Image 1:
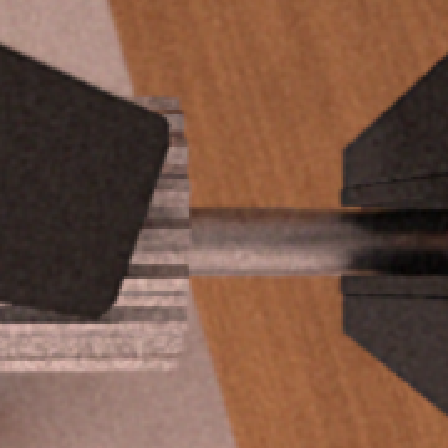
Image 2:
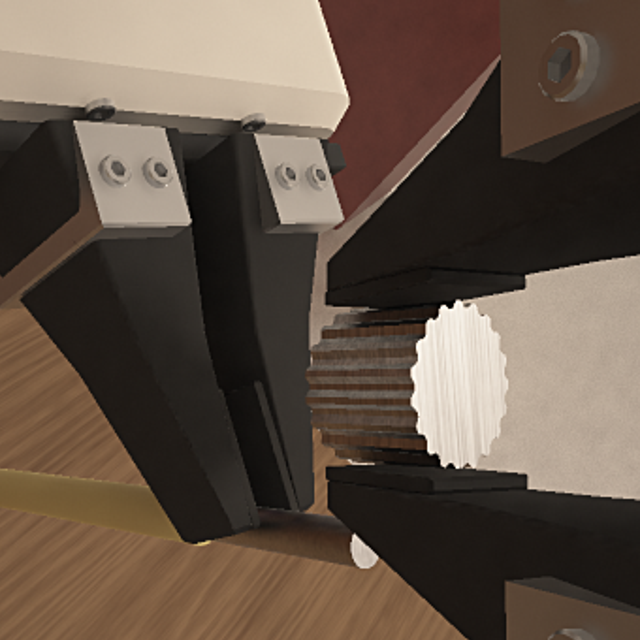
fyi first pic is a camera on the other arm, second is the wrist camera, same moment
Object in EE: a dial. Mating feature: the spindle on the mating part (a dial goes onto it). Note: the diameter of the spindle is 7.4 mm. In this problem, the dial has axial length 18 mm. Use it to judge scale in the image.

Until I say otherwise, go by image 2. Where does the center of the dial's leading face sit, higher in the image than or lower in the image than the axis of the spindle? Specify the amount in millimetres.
23.9 mm higher
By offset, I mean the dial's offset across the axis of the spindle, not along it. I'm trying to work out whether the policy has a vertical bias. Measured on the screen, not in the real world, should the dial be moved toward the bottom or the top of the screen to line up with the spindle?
Bottom
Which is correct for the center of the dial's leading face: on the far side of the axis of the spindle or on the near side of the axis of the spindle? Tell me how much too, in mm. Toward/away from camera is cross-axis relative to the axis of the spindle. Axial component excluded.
5.8 mm to the near side
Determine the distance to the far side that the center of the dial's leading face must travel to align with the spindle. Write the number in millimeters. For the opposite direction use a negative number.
+5.8
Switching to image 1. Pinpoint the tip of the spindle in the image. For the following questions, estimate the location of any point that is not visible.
(158, 240)
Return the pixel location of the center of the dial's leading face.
(174, 234)
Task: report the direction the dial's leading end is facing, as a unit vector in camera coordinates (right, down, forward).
[0.99, 0.00, 0.15]
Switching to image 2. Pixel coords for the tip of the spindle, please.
(366, 544)
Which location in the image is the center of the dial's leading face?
(357, 385)
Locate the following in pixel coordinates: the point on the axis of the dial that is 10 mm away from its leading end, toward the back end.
(412, 385)
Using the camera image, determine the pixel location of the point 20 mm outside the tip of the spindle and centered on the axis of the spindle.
(481, 562)
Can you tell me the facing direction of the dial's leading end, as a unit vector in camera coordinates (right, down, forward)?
[-0.66, -0.01, 0.75]
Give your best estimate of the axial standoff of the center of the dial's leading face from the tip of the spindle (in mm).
1.2
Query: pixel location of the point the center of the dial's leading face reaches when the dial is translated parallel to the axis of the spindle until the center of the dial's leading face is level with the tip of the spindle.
(351, 385)
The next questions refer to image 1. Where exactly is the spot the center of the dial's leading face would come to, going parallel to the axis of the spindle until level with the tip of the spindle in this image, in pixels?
(189, 234)
